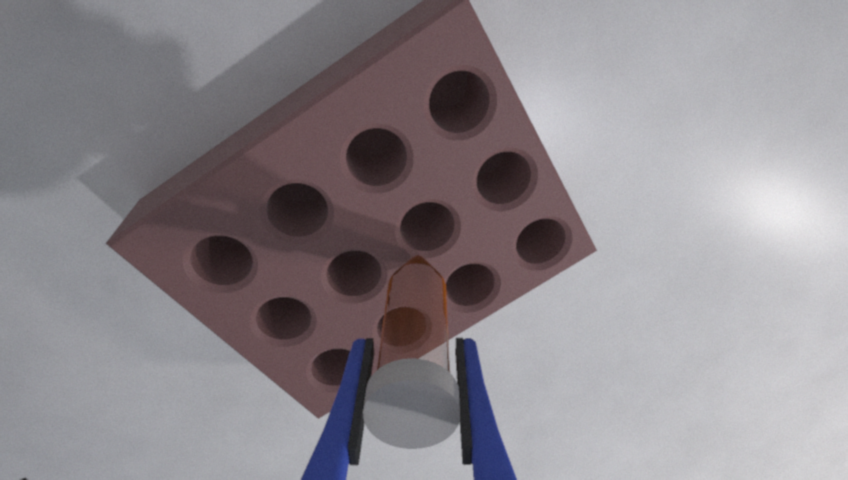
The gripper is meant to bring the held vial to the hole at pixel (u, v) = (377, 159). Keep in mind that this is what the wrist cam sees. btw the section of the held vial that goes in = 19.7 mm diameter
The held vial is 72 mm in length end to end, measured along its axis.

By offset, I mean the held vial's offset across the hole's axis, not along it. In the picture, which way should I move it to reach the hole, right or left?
left
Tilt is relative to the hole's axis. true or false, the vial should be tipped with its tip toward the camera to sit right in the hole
true
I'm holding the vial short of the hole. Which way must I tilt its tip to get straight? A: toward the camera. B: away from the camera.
A
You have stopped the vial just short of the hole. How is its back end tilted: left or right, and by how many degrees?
Left, 10.0°
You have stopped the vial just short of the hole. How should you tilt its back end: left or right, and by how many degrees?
Right, 10.0°
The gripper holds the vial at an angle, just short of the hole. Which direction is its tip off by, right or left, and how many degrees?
Right, 10.0 degrees
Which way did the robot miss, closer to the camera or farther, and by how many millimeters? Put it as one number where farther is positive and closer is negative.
+41.2 mm
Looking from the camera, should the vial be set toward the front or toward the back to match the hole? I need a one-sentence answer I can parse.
It should be set toward the front.
